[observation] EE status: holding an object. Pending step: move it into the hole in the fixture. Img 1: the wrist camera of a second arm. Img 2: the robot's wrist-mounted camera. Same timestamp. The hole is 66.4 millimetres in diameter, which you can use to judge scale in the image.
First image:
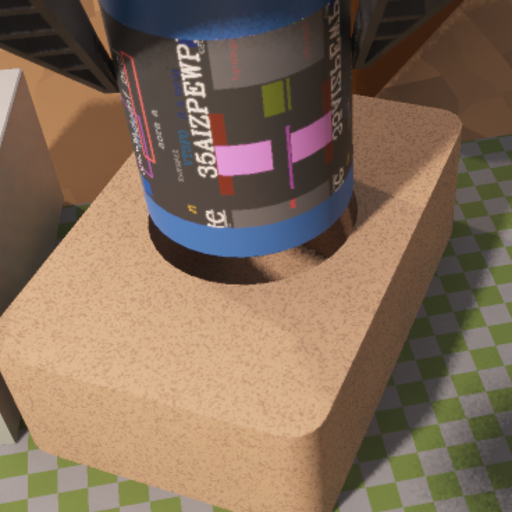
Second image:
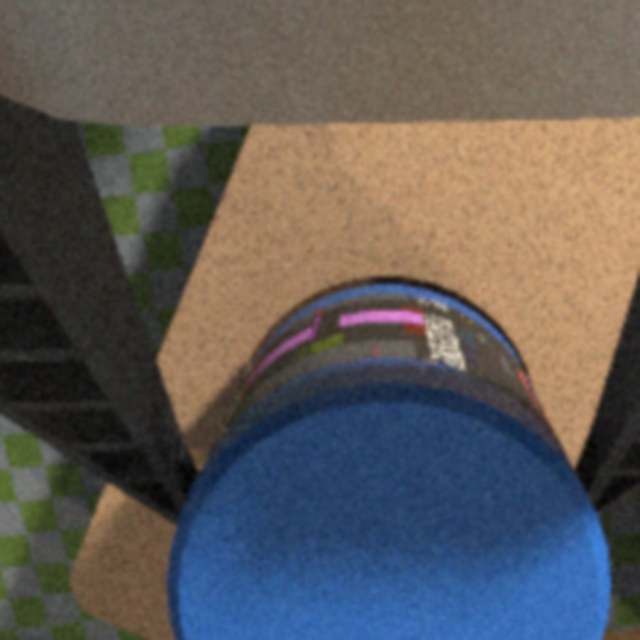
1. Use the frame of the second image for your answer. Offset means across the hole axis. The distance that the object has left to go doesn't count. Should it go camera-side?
No.
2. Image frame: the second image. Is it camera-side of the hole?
Yes.
